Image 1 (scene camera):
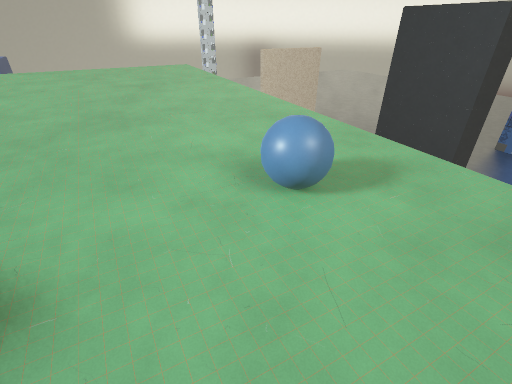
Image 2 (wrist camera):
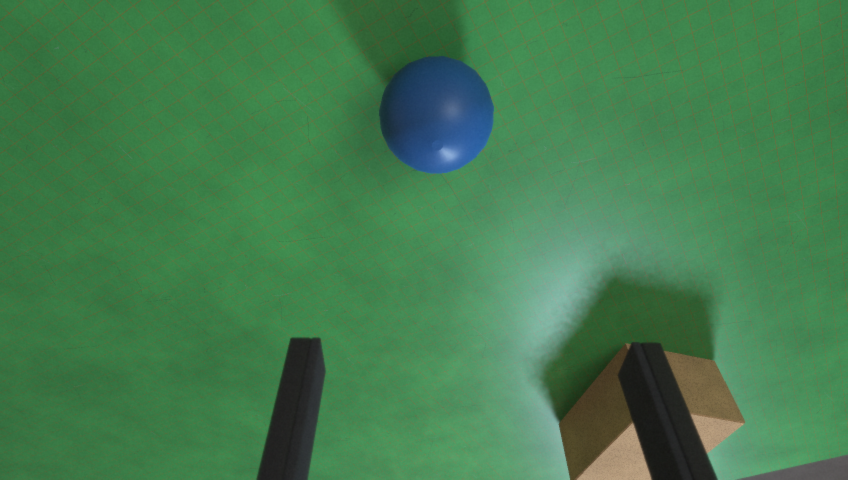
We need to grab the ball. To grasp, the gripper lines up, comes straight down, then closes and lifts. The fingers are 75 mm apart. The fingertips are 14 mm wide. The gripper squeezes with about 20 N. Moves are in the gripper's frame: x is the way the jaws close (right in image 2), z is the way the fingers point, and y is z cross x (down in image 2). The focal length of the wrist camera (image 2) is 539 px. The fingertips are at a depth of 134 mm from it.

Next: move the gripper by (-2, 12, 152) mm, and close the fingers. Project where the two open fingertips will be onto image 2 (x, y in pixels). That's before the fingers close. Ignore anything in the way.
(367, 112) and (523, 115)

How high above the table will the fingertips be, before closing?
24 mm

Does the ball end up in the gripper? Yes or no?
Yes

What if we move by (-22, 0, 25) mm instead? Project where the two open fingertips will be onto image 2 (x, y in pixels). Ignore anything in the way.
(258, 281) and (522, 285)

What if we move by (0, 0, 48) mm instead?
(345, 231) and (581, 235)

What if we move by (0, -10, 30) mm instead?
(335, 244) and (603, 249)

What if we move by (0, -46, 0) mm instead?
(300, 206) and (684, 213)
